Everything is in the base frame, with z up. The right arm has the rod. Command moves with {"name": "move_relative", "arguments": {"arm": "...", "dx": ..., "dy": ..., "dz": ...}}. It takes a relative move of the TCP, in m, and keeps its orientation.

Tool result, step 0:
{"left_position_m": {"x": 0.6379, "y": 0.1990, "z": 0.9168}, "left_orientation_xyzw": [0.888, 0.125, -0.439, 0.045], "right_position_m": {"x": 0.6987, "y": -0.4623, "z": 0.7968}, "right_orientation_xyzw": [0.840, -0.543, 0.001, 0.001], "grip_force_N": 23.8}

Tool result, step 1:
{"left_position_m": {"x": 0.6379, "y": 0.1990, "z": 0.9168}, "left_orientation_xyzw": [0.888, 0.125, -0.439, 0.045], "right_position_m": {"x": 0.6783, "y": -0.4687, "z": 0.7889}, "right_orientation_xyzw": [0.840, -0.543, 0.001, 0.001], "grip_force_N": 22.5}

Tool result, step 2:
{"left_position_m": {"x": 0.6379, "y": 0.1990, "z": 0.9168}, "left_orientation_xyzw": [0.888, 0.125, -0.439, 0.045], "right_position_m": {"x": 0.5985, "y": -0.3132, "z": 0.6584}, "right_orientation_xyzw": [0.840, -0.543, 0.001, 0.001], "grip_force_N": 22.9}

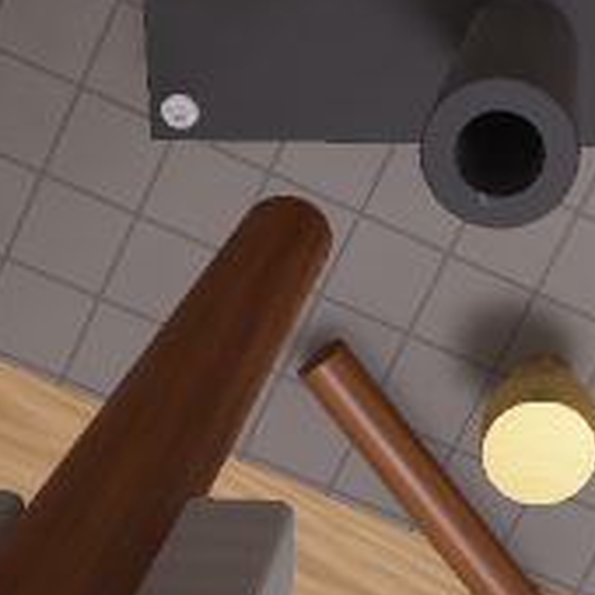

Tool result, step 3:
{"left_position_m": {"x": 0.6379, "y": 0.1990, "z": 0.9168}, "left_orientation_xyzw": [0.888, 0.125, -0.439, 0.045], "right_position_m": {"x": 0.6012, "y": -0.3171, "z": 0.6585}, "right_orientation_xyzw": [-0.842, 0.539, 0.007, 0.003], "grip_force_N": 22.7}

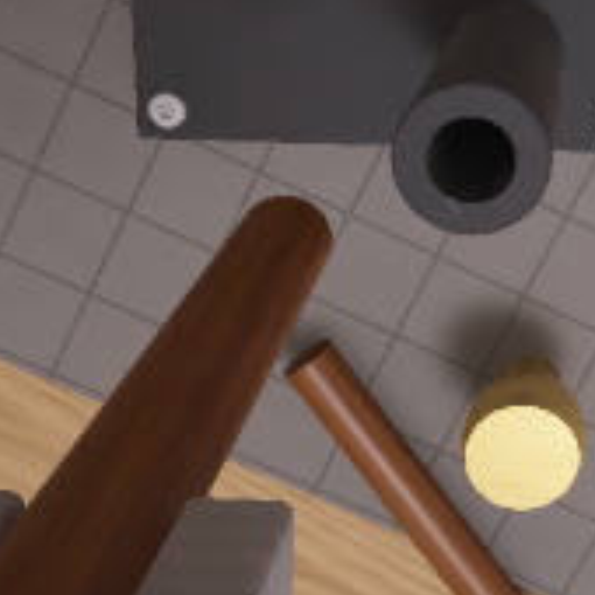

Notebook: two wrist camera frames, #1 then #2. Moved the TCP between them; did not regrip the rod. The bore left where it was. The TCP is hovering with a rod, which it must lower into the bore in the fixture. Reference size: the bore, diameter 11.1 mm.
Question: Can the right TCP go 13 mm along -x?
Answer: {"name": "move_relative", "arguments": {"arm": "right", "dx": -0.0130, "dy": 0.0000, "dz": 0.0000}}
